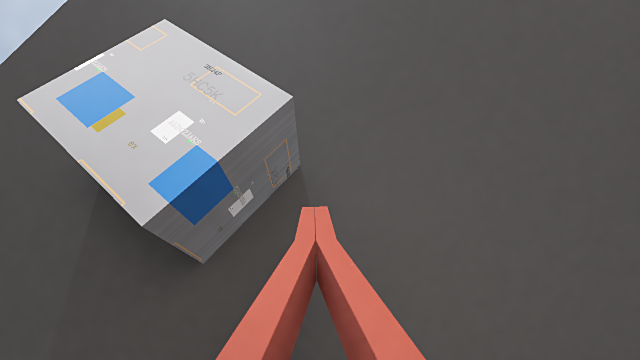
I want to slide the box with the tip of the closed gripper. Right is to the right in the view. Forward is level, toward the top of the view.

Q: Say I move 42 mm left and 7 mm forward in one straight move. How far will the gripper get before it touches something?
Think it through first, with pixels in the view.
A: Path of the gripper's tip: [315, 224] to [230, 211]
Height above the table: 67 mm to 67 mm
Nothing is in the way.
Answer: All the way
